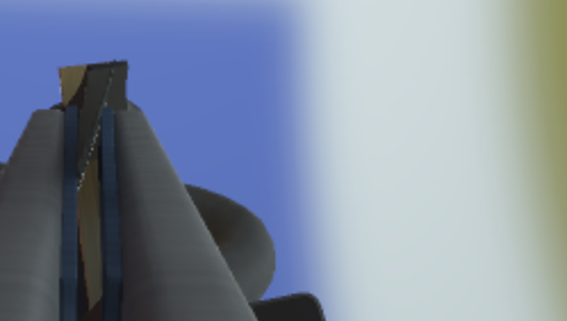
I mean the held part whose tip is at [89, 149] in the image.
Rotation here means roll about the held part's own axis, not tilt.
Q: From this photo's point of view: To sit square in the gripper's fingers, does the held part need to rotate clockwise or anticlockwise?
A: Anticlockwise
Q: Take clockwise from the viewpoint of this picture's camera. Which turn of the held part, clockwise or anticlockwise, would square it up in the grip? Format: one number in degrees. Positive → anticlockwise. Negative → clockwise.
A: +18.6
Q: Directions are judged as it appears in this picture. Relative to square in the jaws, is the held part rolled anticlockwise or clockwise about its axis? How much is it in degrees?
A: 18.6 deg clockwise
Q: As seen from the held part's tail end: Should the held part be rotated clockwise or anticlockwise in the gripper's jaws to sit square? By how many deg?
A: 18.6 deg anticlockwise
